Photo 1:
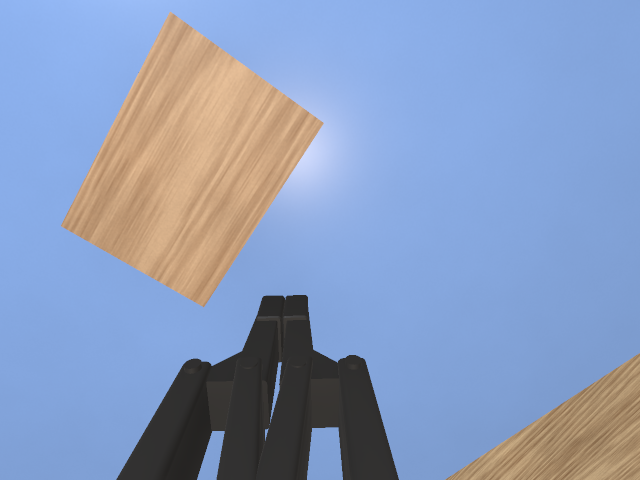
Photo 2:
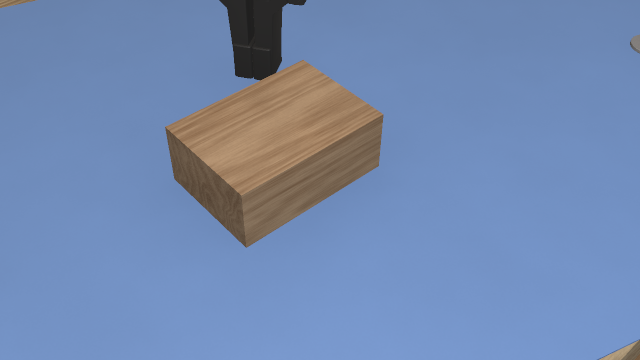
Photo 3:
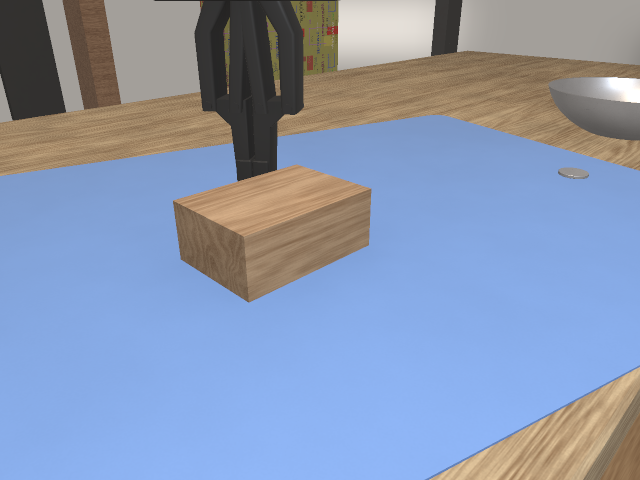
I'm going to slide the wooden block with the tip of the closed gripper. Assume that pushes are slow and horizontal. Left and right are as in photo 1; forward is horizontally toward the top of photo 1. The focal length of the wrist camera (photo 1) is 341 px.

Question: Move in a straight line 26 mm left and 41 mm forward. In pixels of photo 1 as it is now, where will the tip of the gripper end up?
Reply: (213, 219)

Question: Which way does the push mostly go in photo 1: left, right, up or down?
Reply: up

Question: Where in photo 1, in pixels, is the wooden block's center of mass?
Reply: (202, 172)

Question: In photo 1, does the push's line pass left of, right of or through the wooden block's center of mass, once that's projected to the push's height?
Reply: Left of it

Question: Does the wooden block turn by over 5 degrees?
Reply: Yes
